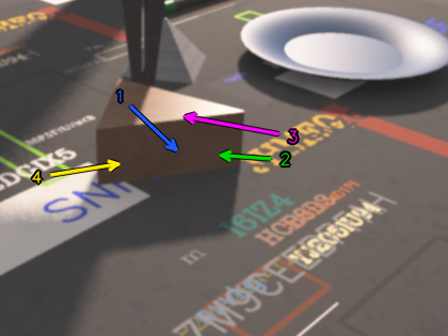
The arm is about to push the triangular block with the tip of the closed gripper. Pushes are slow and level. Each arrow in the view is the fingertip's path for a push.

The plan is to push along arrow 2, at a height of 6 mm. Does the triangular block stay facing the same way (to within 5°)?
Yes
